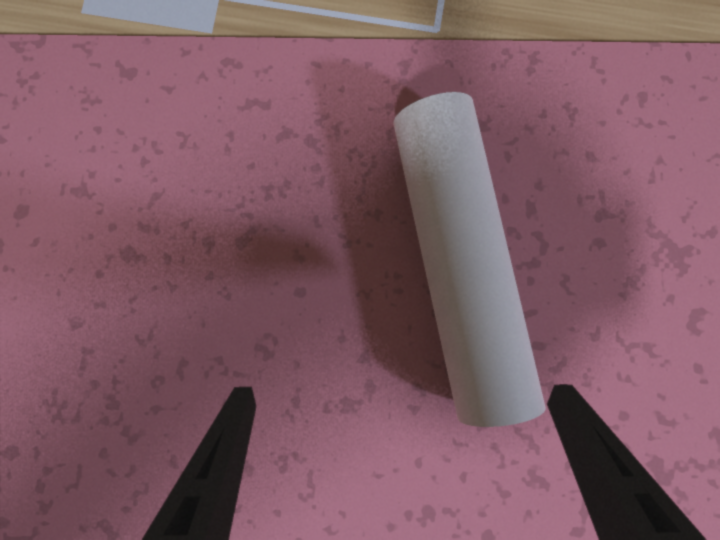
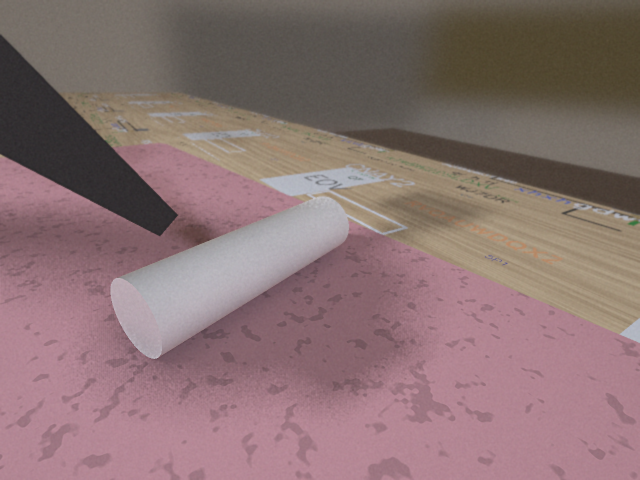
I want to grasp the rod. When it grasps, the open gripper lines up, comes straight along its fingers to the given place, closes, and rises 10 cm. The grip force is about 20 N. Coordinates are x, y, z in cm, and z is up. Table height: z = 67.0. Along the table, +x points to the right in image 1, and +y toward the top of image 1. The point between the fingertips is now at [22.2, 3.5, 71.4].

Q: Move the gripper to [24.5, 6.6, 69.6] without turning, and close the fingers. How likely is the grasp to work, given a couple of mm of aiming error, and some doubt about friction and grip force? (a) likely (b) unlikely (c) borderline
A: b
